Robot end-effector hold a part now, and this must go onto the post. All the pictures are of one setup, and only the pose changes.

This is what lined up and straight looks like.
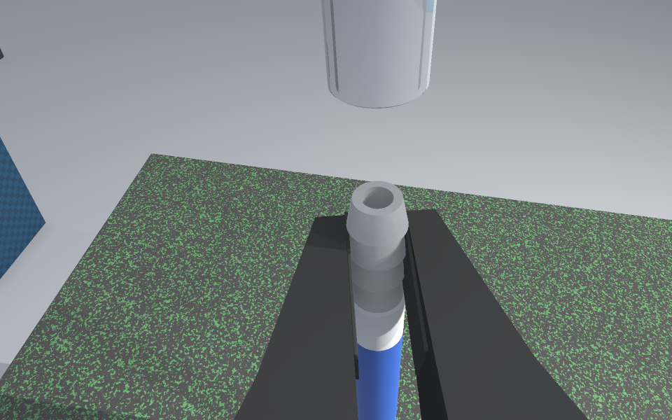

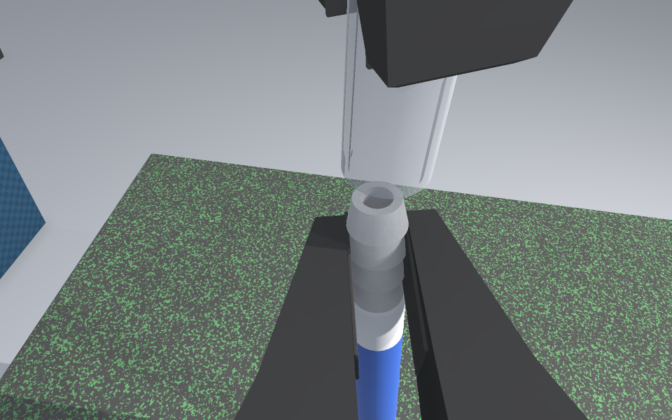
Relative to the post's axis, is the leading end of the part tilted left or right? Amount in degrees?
left, 5.1°
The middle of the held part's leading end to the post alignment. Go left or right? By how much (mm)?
left, 1 mm

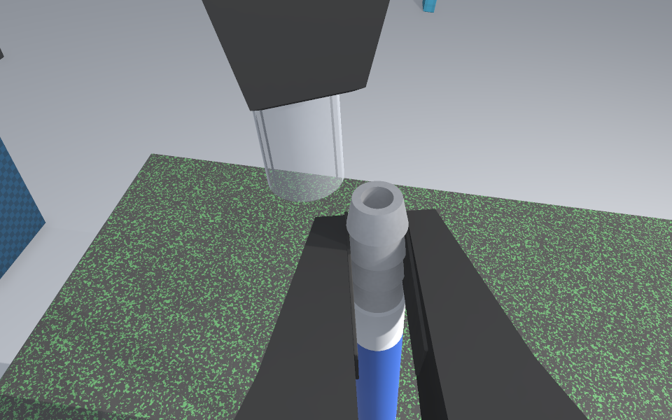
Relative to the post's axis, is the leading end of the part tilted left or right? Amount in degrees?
0.0°
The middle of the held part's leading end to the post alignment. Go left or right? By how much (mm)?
right, 13 mm

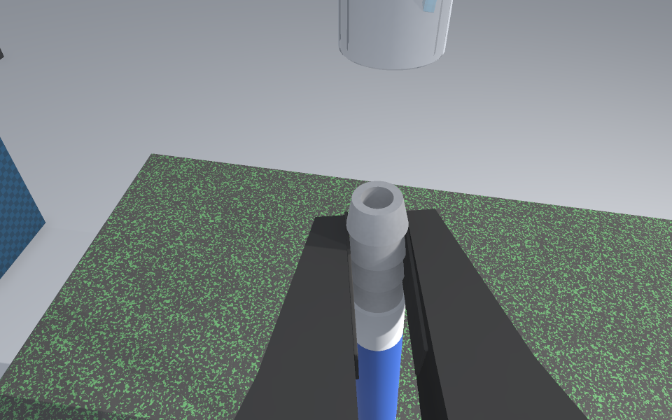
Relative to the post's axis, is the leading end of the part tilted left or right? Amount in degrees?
left, 2.7°
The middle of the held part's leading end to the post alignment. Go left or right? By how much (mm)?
left, 2 mm

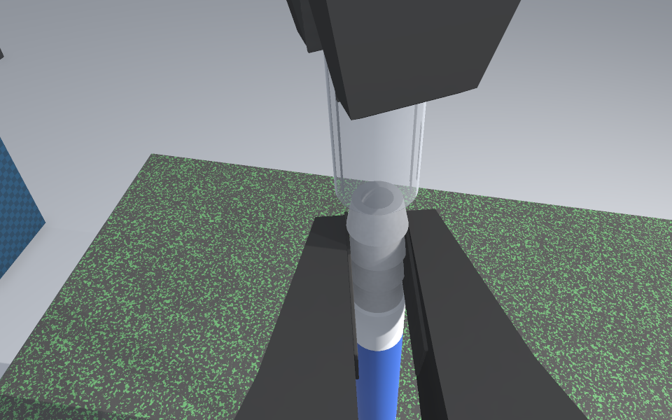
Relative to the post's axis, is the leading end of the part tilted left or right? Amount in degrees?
0.0°
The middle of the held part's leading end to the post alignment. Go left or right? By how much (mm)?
0 mm

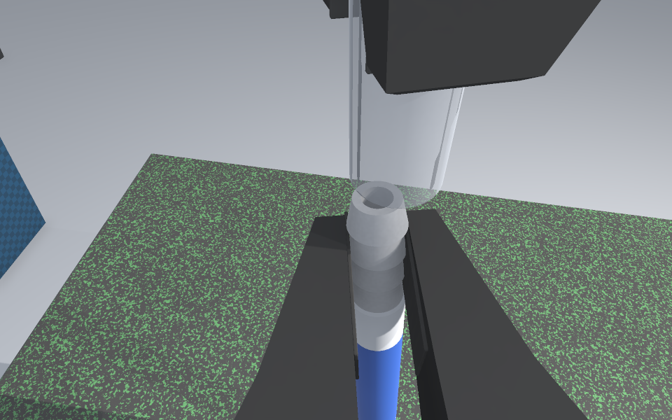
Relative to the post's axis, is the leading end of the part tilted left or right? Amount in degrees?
left, 2.6°
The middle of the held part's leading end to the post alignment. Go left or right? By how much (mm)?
left, 3 mm

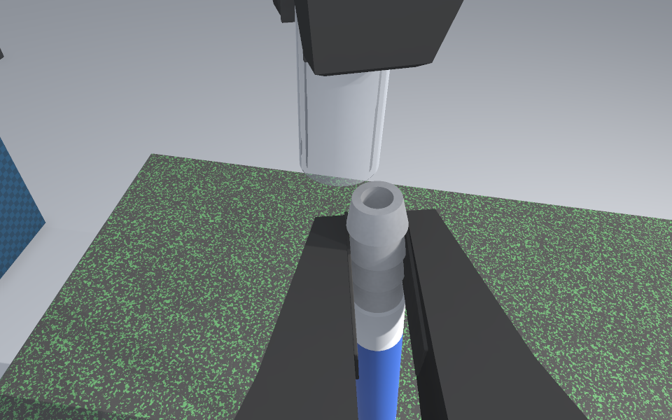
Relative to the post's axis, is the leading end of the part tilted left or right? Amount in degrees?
left, 5.2°
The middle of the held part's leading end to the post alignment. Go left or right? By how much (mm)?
right, 7 mm

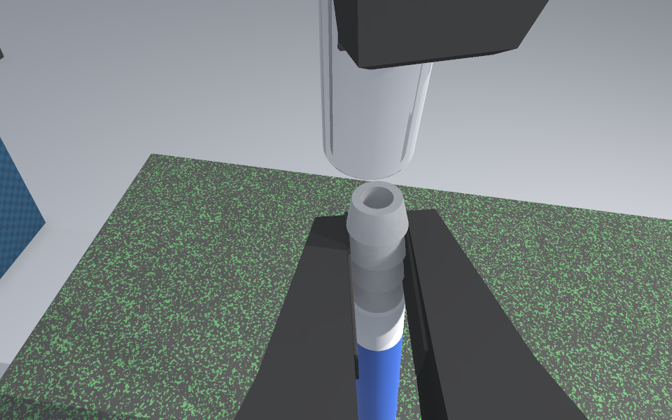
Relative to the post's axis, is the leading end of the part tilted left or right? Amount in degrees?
left, 4.1°
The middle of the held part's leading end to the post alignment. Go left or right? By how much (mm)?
right, 1 mm
